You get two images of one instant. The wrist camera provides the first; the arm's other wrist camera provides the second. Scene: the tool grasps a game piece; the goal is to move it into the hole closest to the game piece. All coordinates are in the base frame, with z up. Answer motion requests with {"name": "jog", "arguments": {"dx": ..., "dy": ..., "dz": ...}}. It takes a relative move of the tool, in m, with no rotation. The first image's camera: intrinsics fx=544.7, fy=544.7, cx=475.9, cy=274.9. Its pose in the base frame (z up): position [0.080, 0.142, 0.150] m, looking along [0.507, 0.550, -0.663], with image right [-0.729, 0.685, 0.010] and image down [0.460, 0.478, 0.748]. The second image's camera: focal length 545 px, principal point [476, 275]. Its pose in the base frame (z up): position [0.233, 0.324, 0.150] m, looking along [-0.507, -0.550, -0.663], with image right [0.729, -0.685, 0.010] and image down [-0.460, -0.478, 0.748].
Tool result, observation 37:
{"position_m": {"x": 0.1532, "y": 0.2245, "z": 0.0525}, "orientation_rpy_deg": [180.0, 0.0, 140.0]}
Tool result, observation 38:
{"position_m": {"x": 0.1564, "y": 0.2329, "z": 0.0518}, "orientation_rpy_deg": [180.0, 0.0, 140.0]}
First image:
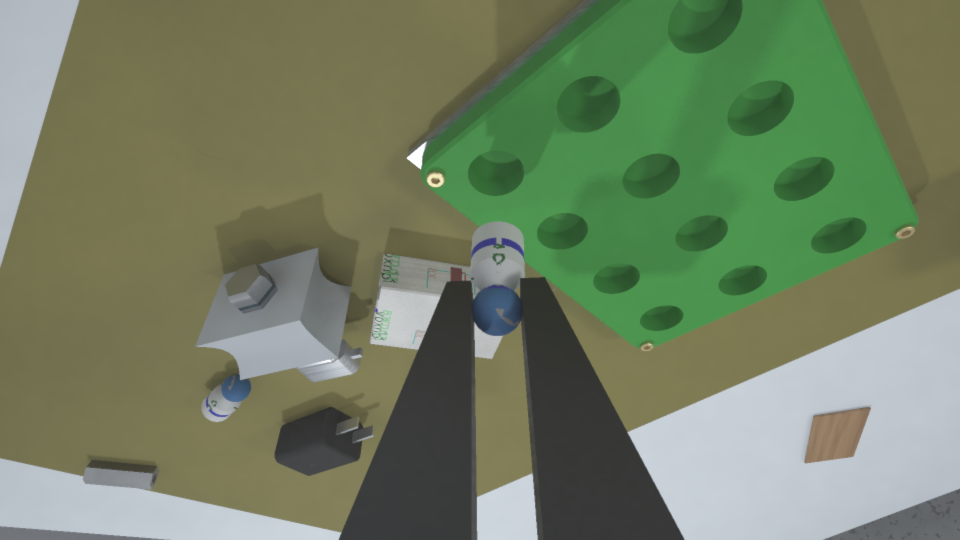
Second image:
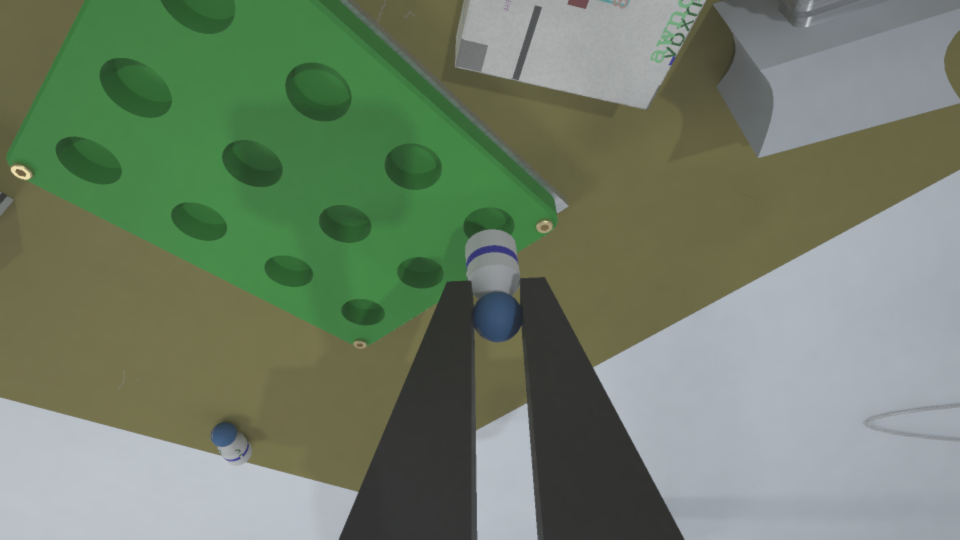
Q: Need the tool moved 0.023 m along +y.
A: {"name": "jog", "arguments": {"dx": 0.0000, "dy": 0.0230, "dz": 0.0000}}

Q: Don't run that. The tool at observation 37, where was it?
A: {"x": 0.1532, "y": 0.2245, "z": 0.0525}

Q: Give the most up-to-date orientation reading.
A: [180.0, 0.0, 140.0]

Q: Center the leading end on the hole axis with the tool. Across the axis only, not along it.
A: {"name": "jog", "arguments": {"dx": -0.0065, "dy": -0.0072, "dz": 0.0000}}
